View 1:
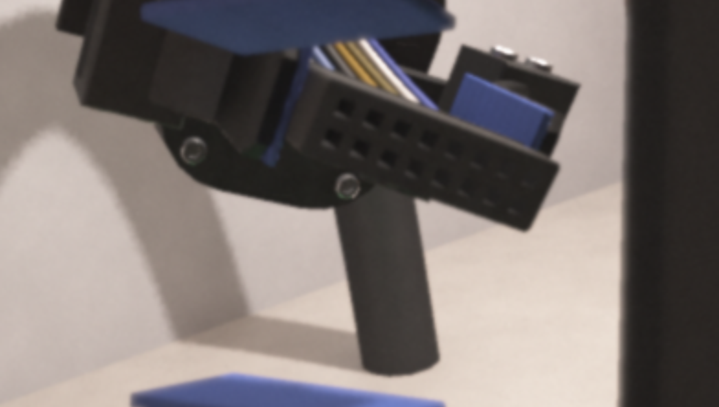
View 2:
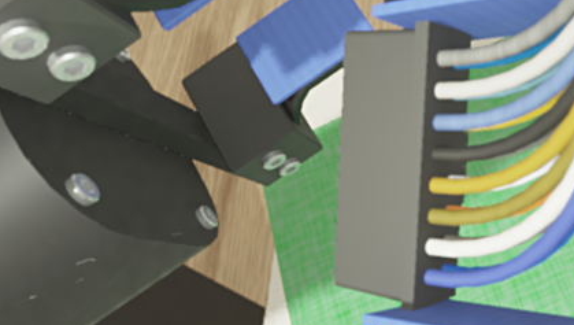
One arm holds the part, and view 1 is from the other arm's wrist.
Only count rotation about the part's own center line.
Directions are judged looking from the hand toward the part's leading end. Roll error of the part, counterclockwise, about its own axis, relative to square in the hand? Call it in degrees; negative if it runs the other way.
5

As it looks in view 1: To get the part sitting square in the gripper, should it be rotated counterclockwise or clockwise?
Counterclockwise

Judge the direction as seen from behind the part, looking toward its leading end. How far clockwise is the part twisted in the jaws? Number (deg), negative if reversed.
-5

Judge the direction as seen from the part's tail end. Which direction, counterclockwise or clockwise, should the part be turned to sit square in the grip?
Clockwise
